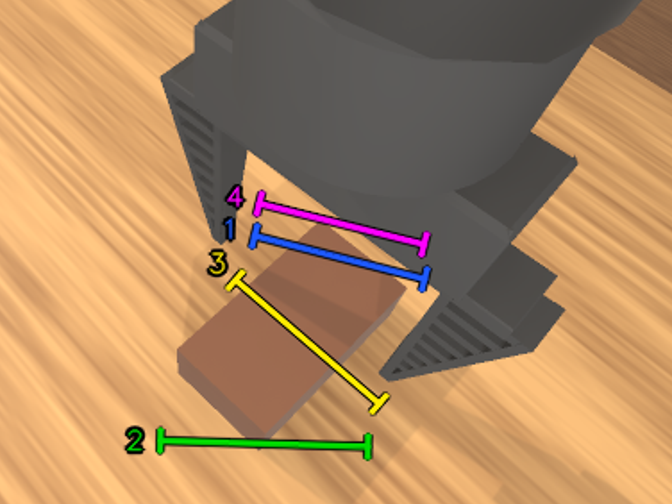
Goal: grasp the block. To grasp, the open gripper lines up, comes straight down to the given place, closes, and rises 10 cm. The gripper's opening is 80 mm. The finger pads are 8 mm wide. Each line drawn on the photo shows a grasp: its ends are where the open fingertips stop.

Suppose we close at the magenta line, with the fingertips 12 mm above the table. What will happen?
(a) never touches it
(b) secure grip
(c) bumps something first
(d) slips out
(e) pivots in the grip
a
